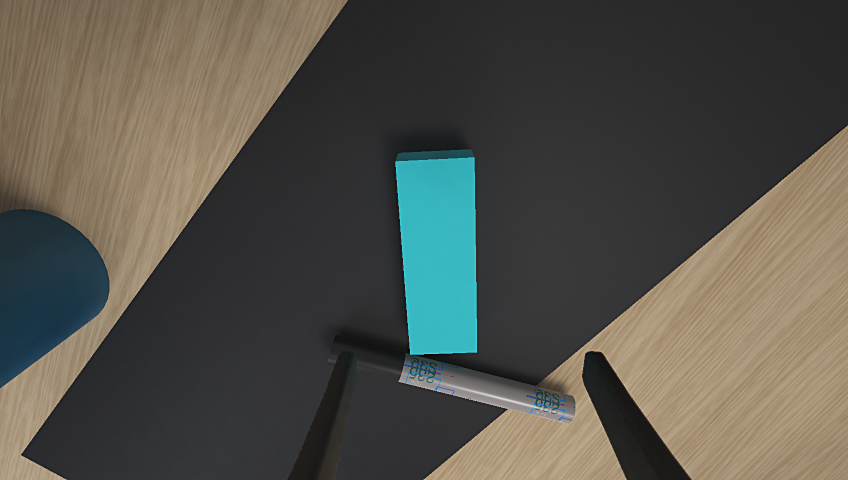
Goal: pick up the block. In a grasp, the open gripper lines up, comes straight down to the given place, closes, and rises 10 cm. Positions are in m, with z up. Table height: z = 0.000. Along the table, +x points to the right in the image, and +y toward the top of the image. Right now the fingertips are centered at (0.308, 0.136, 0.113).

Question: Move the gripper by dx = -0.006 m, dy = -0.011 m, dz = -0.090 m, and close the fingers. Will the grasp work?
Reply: No

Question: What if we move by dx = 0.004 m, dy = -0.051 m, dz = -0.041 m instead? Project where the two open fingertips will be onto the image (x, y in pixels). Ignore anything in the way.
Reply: (388, 408) and (545, 408)

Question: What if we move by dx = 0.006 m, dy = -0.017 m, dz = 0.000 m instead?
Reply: (380, 414) and (596, 415)

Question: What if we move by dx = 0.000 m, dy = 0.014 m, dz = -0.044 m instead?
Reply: (373, 257) and (549, 257)
